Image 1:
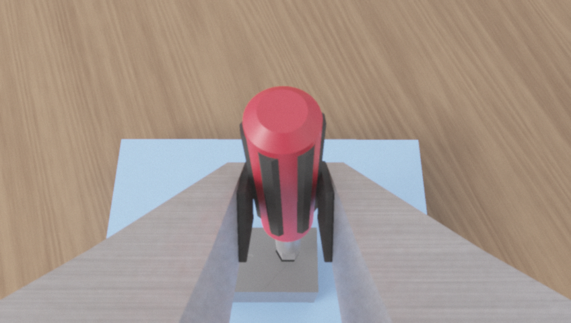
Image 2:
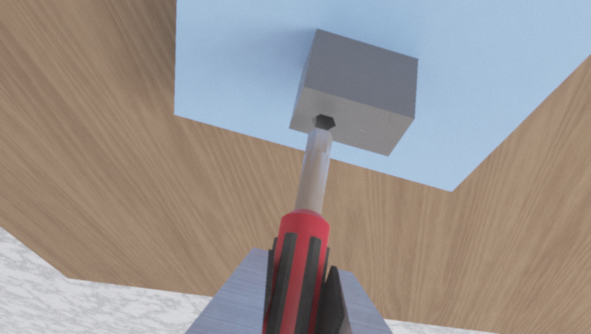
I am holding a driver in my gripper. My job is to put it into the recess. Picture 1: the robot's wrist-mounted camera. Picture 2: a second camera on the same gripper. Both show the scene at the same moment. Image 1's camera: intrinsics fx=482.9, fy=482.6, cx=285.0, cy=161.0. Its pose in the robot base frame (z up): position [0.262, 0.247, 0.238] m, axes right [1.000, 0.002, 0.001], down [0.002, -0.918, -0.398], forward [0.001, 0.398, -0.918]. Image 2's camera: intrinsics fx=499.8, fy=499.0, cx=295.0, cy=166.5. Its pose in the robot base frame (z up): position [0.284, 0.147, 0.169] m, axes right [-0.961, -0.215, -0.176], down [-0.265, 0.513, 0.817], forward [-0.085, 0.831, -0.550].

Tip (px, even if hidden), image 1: (288, 249)
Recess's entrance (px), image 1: (287, 251)
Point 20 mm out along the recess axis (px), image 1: (288, 238)
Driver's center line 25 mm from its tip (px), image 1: (287, 228)
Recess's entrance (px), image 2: (323, 122)
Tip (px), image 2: (321, 134)
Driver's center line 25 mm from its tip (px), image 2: (310, 195)
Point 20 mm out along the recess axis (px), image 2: (315, 166)
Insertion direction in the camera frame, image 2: [0.18, -0.82, 0.55]
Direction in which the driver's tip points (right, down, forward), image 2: [0.17, -0.85, 0.50]
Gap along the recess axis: 6.4 mm
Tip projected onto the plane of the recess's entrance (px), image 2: (323, 120)
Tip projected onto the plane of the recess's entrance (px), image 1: (288, 253)

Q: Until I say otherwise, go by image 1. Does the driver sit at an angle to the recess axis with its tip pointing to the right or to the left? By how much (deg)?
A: Right, 1°

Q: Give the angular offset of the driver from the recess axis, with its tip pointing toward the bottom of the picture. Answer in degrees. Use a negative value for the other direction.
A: 3

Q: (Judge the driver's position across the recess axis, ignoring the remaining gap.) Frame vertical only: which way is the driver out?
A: Toward the bottom

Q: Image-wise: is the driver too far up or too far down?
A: Too far down
